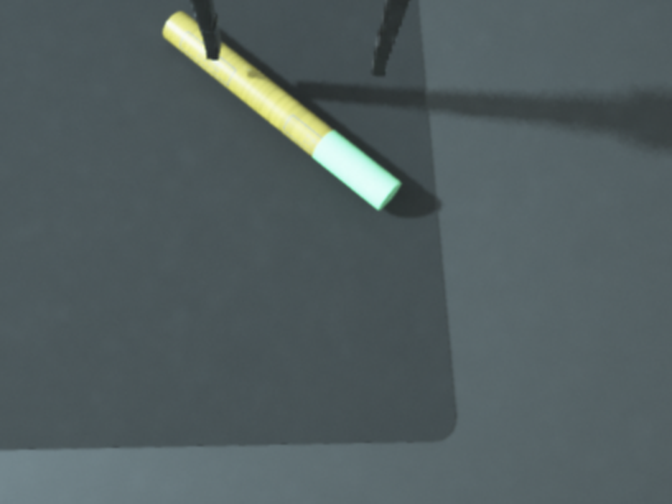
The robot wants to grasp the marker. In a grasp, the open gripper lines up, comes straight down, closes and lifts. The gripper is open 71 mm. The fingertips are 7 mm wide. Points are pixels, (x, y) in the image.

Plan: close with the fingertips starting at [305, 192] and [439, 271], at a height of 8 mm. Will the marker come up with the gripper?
No
